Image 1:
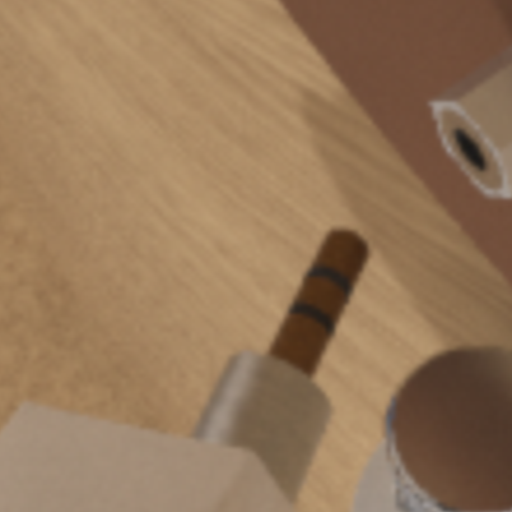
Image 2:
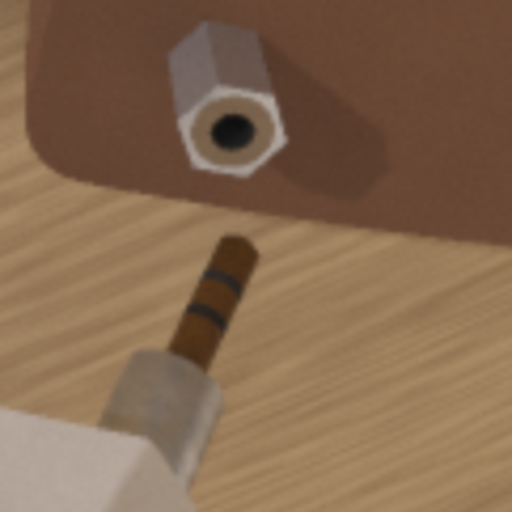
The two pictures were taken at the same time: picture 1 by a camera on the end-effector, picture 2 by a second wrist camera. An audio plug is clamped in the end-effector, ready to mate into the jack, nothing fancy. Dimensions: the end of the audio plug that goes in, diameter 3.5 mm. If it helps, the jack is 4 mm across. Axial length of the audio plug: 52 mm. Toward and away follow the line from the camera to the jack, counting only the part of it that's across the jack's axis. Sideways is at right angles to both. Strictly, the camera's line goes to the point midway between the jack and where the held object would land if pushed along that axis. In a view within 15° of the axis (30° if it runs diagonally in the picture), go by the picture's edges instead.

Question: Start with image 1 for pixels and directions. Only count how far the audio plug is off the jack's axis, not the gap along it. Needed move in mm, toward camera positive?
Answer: -2.1 mm
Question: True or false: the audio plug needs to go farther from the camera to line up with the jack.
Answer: True
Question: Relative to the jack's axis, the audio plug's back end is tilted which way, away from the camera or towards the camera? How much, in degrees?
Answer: 25° towards
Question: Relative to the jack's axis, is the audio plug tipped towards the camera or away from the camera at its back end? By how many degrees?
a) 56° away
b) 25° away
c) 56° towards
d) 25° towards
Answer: d
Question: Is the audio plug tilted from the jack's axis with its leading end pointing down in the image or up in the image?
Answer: Up
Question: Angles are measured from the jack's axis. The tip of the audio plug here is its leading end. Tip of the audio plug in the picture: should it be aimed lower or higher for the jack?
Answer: lower
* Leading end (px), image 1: [350, 239]
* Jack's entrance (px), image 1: [470, 149]
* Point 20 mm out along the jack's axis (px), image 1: [267, 298]
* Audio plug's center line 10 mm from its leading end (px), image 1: [299, 344]
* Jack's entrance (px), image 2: [232, 132]
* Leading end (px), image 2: [241, 245]
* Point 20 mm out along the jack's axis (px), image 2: [272, 291]
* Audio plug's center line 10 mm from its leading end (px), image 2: [195, 342]
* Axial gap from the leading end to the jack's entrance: 1.27 cm
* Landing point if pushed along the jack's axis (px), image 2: [220, 149]
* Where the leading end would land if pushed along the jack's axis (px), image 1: [479, 146]
